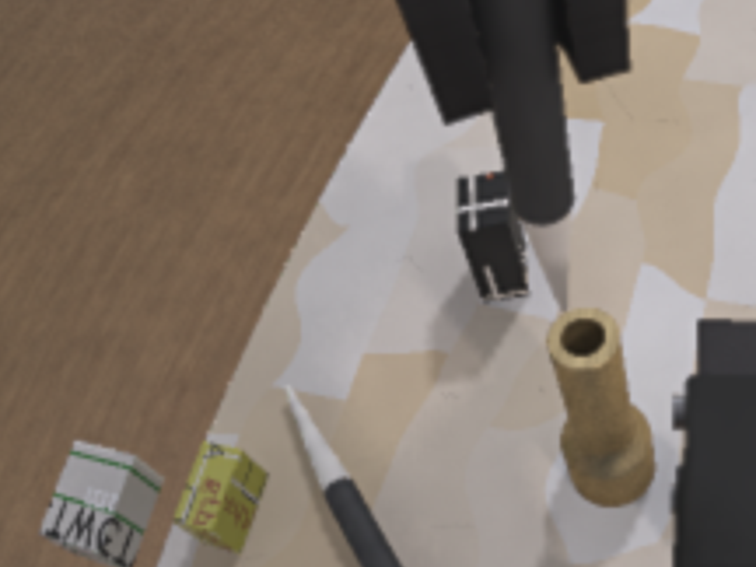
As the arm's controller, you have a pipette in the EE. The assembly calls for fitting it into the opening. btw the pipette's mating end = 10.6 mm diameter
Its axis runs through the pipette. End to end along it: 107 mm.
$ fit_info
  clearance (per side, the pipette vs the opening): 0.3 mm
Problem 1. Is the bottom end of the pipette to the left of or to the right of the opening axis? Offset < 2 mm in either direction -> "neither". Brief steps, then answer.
Bottom at (563,308), opening at (583,337)
Gap along the axis ≈ 9.8 mm
Pushed straight in, it lands at (569,331)
Its miss has a component of 12.3 px left
Scale that way ≈ 4.18 px/mm
Offset = 12.3 / 4.18 = 2.9 mm
=> Left
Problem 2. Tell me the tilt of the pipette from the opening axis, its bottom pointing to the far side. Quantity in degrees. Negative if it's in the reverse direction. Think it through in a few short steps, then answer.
Bottom at (563,308)
50 mm back along its center line: (542,191)
If it were straight, that would be at (528,158)
The difference has a component of 32.6 px to the near side
At about 3.92 px/mm, that's 32.6 / 3.92 = 8.3 mm
Its rear end leans asin(8.3 / 50) = 10° that way, so its bottom points to the far side
=> +10
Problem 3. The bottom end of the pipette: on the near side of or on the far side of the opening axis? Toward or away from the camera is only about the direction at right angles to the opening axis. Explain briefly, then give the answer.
Bottom at (563,308), opening at (583,337)
Gap along the axis ≈ 9.8 mm
Pushed straight in, it lands at (569,331)
Its miss has a component of 9.1 px to the far side
Scale that way ≈ 3.5 px/mm
Offset = 9.1 / 3.5 = 2.6 mm
=> Far side
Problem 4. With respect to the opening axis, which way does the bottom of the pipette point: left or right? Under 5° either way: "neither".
neither
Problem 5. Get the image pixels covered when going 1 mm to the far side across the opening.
3.5
